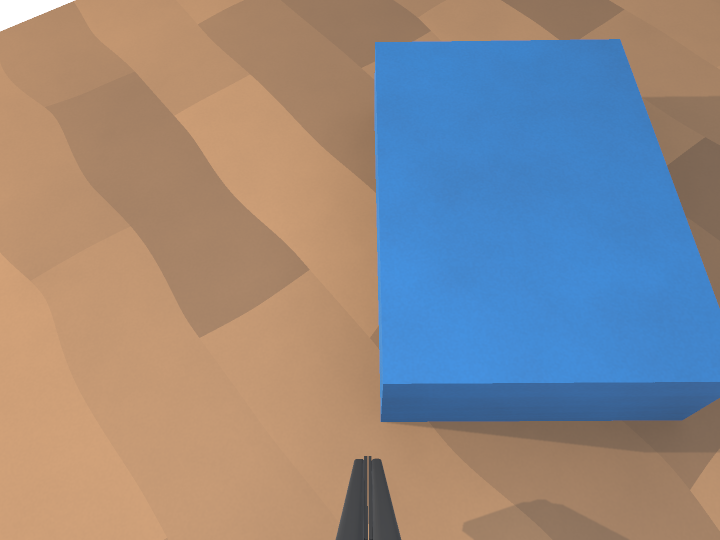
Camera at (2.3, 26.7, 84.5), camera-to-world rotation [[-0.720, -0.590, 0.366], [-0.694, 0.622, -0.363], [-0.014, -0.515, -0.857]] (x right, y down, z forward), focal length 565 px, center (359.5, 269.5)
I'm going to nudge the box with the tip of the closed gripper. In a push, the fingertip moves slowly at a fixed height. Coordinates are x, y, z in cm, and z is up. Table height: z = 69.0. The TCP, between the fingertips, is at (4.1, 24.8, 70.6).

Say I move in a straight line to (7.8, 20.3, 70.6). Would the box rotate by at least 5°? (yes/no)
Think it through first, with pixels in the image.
The push goes from (367, 479) to (380, 269).
In the image, it goes mostly up.
The center of mass is at (512, 211).
The push's line passes left of the center of mass.
Pushing up, left of the center of mass, turns it clockwise.
Answer: yes
